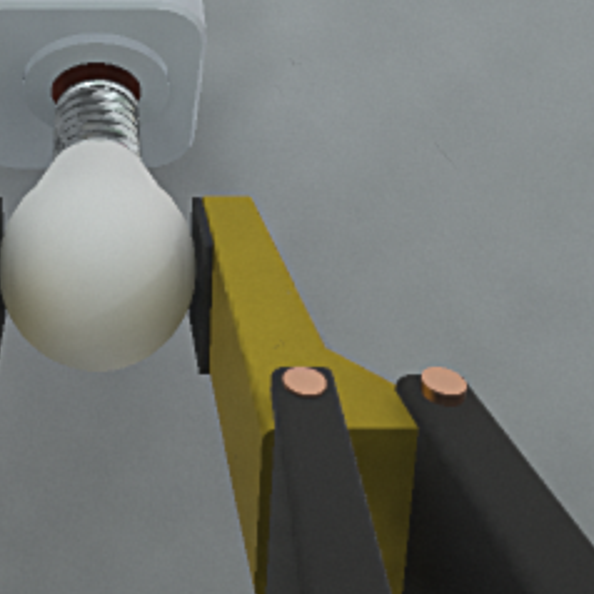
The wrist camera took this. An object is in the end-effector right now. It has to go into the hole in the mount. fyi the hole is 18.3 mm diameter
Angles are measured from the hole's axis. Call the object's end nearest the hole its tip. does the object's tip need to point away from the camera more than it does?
no
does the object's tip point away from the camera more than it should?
yes
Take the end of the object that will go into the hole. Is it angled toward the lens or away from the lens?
Away from the lens
